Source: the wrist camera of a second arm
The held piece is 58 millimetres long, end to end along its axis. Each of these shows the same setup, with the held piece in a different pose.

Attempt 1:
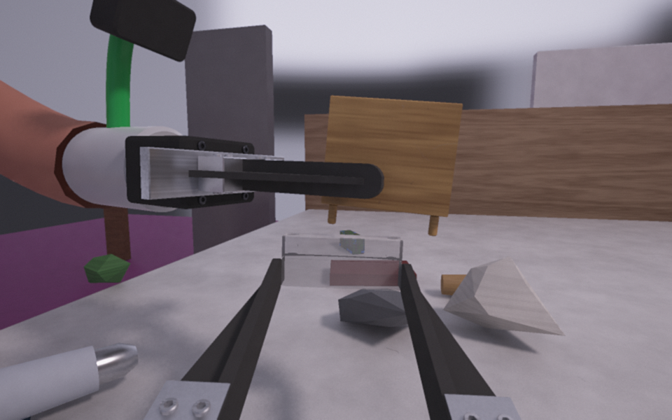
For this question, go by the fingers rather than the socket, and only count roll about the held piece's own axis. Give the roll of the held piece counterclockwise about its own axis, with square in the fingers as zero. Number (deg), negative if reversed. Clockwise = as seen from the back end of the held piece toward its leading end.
17

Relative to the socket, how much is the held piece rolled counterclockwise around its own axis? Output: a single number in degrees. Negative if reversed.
-8

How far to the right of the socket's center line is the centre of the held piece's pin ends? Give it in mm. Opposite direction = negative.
17.6
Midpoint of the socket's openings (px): [342, 236]

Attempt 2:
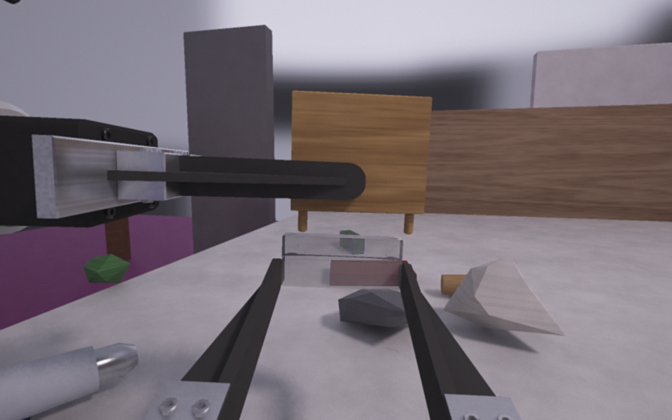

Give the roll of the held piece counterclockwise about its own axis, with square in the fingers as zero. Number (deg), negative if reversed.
0

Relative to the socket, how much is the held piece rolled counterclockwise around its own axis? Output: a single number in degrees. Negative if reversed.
5

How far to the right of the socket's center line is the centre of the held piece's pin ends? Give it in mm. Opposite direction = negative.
5.9
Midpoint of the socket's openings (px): [342, 236]

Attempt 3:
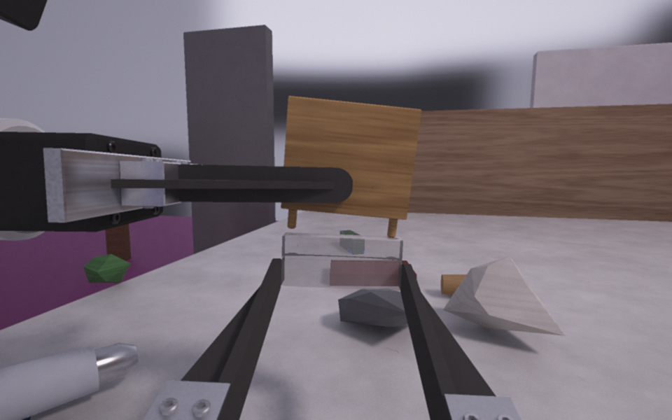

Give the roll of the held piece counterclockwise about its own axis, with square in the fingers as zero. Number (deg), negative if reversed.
0

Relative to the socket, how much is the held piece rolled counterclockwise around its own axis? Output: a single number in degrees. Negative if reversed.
3

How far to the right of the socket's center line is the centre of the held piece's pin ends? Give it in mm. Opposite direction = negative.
-0.5
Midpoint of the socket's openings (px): [342, 236]

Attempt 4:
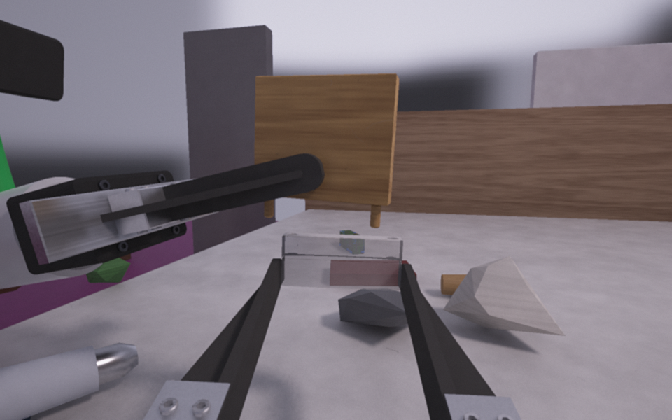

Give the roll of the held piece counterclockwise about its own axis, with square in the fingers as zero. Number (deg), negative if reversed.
-1

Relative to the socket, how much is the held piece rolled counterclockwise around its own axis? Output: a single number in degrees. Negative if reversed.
-15

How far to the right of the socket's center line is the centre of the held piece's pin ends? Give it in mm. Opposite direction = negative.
-10.4
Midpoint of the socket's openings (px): [342, 236]

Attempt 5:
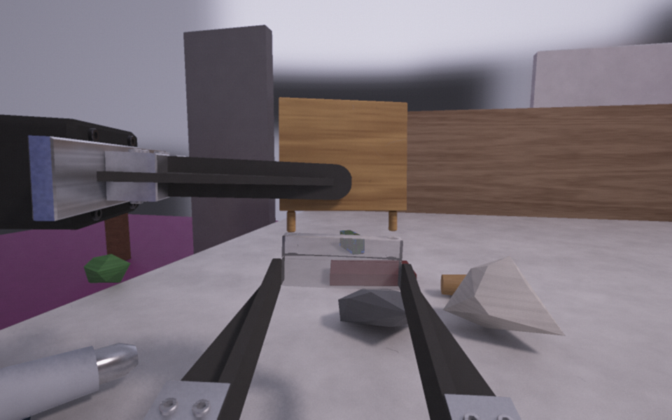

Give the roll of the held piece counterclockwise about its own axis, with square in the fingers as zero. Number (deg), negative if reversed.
-2

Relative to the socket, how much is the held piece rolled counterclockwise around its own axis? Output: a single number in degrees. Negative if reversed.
9

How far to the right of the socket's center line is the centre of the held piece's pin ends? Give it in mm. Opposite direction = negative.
0.1
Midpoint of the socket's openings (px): [342, 236]

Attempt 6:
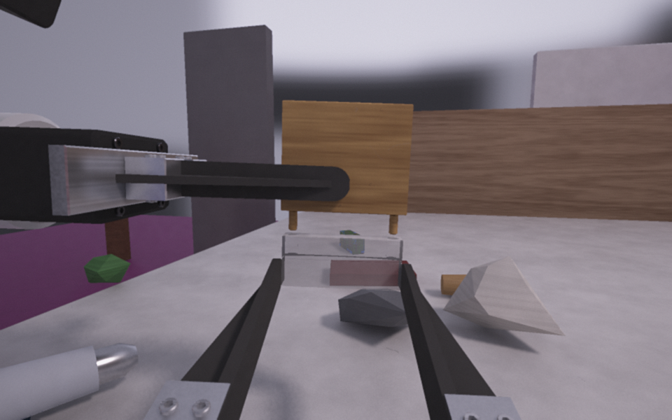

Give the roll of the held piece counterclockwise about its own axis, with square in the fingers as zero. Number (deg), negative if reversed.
0

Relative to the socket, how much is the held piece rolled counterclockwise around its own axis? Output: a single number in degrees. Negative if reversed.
0

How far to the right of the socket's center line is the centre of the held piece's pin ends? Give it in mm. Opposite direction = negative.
0.0
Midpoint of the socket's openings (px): [342, 236]

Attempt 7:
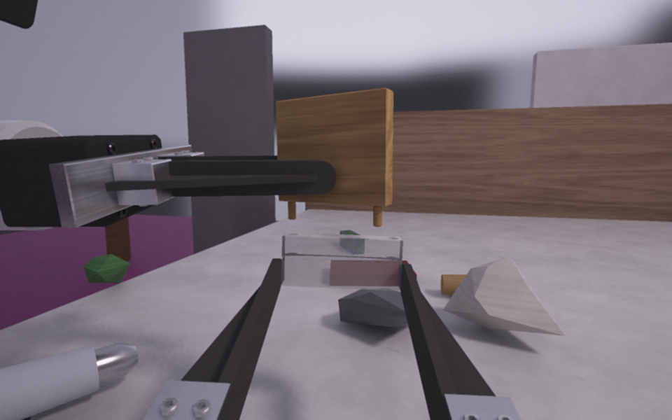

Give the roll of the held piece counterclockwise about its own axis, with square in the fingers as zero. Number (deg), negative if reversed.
-28

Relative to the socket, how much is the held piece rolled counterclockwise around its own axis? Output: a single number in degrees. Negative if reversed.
-28

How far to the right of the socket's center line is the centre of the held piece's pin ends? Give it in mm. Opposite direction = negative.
-5.2
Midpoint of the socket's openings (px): [342, 236]

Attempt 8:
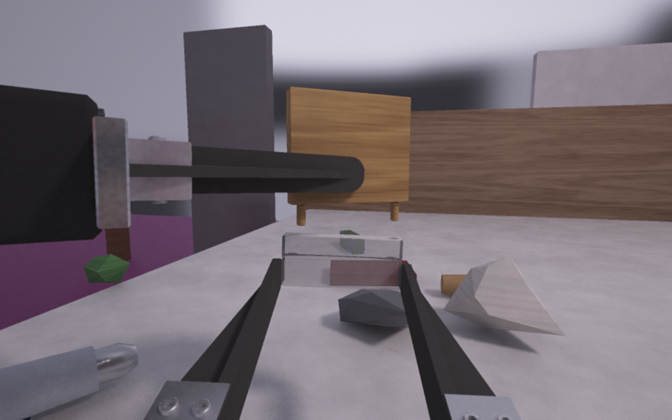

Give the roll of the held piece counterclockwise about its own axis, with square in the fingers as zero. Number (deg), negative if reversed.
-11

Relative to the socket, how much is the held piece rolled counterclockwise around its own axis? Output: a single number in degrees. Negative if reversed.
22

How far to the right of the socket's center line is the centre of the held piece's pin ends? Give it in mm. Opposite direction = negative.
3.2
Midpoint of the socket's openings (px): [342, 236]
